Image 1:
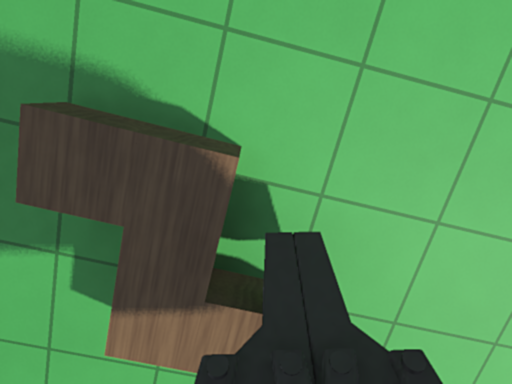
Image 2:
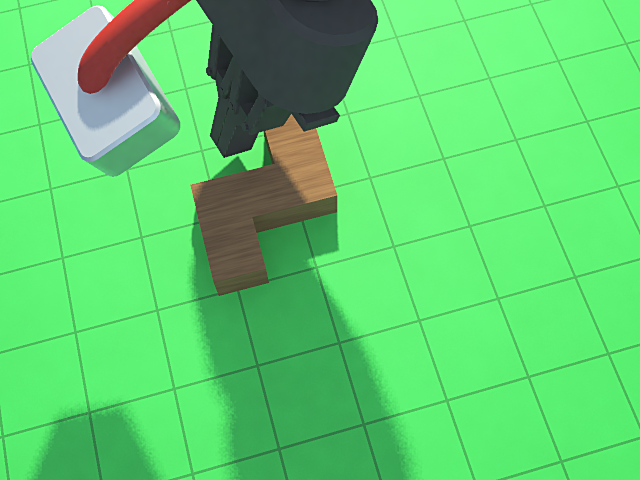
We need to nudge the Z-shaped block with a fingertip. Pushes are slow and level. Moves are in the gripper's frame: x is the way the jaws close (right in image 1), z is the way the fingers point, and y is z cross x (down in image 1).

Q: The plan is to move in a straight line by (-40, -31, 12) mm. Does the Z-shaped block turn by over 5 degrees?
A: Yes

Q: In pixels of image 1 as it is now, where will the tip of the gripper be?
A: (160, 154)
